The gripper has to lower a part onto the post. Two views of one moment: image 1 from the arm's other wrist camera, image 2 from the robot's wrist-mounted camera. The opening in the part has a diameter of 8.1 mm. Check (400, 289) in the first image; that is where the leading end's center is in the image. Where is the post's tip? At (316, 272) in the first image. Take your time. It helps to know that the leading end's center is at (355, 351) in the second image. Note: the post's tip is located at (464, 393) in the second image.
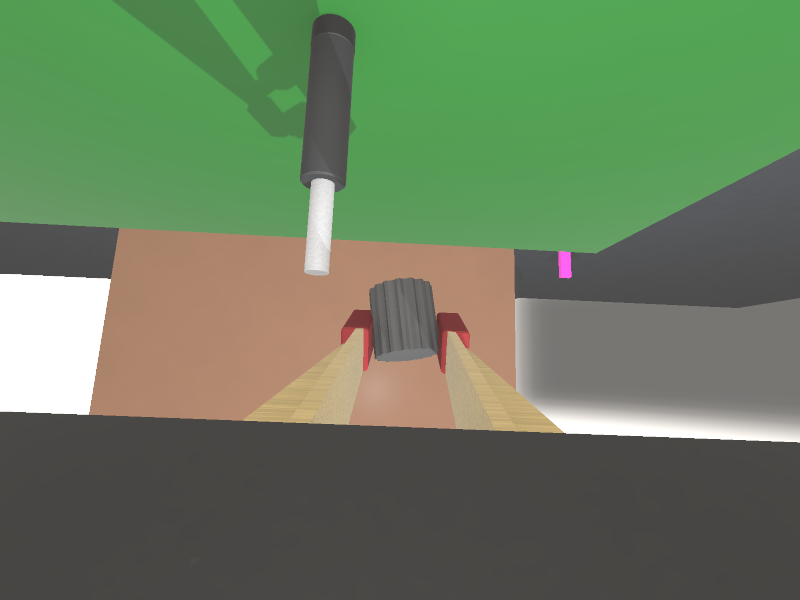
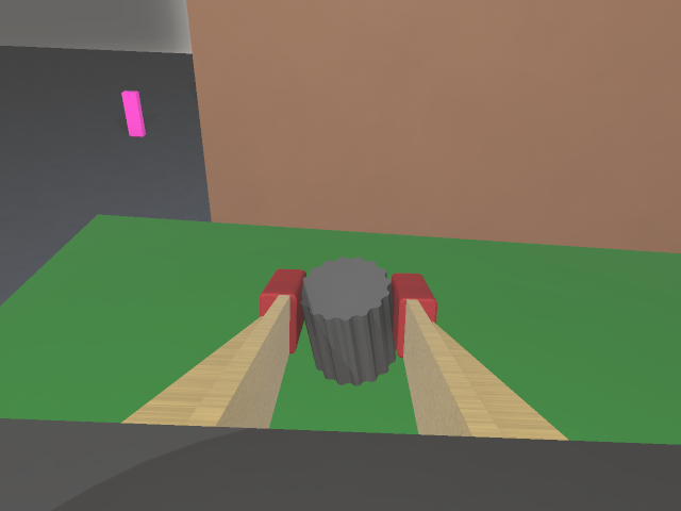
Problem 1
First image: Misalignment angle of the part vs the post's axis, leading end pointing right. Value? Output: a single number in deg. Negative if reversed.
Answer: -7

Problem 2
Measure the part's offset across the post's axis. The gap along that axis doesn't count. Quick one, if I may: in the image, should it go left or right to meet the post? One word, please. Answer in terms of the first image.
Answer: left

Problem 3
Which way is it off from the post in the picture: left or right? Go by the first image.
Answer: Right

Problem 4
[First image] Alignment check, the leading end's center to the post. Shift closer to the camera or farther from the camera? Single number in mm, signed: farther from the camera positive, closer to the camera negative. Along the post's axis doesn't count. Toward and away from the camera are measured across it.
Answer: -8

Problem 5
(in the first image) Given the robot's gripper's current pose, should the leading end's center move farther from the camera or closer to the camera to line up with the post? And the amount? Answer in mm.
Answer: Closer, 8 mm

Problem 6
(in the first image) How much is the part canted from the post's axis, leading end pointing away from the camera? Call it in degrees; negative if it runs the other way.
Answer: +9
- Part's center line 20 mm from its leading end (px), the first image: (406, 345)
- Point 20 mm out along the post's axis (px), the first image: (311, 334)
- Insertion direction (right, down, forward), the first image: [0.04, -0.99, 0.17]
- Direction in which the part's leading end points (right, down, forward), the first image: [-0.10, -0.95, 0.31]
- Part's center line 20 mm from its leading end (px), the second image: (345, 296)
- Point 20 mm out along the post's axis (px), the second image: (476, 329)
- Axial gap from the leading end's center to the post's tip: 2 mm
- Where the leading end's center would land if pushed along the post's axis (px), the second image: (354, 358)
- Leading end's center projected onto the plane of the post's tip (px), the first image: (400, 282)

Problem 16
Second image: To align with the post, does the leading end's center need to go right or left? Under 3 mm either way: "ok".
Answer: Right

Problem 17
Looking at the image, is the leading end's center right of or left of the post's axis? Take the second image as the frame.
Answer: Left
